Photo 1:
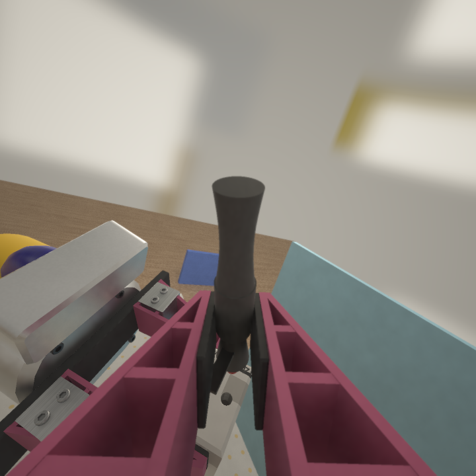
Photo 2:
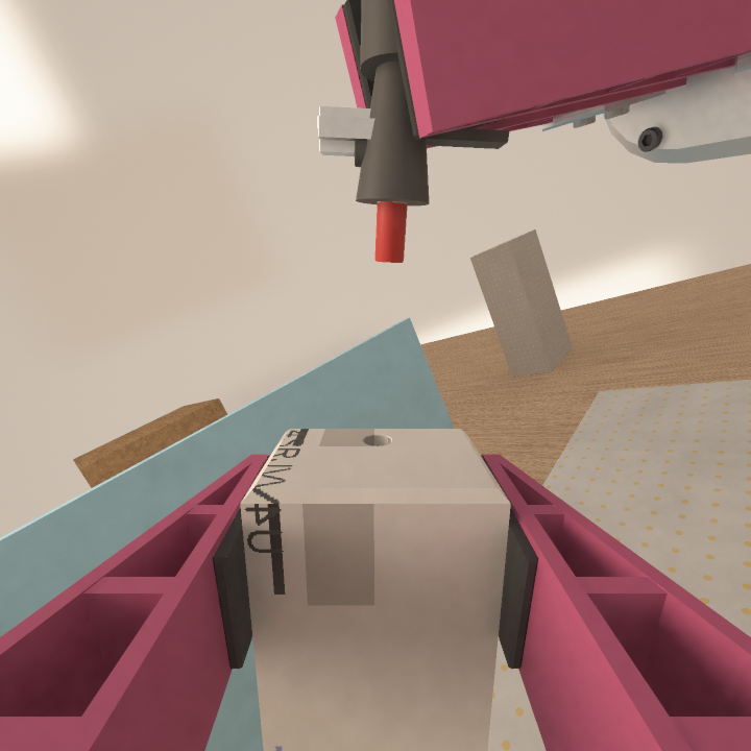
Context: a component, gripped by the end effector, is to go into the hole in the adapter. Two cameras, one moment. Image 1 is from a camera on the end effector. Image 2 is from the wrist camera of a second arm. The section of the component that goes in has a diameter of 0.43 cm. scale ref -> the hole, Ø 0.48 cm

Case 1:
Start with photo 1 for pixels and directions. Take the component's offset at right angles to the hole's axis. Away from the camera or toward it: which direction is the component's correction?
Away from the camera.
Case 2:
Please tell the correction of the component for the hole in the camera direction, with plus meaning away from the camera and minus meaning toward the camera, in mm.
+1.6 mm
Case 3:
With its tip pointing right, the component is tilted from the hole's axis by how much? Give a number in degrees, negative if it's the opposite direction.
7
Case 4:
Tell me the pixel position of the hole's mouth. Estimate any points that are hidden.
(226, 398)
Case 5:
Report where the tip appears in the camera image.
(232, 367)
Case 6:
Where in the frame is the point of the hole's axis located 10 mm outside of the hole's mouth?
(229, 388)
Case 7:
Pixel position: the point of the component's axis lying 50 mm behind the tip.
(236, 253)
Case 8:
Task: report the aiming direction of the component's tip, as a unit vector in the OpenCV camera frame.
[-0.03, 0.81, 0.58]
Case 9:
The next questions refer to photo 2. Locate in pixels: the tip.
(389, 261)
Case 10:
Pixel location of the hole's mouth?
(377, 439)
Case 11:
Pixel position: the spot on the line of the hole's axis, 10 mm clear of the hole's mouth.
(377, 383)
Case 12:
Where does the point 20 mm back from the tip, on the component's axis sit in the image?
(397, 102)
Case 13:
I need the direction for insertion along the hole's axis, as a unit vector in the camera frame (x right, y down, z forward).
[0.00, 0.97, 0.23]
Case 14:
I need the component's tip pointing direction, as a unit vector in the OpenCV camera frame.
[-0.04, 0.94, 0.35]
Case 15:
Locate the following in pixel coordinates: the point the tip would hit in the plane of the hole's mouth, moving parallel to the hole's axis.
(387, 443)
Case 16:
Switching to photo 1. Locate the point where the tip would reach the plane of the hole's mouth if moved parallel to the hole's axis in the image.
(221, 401)
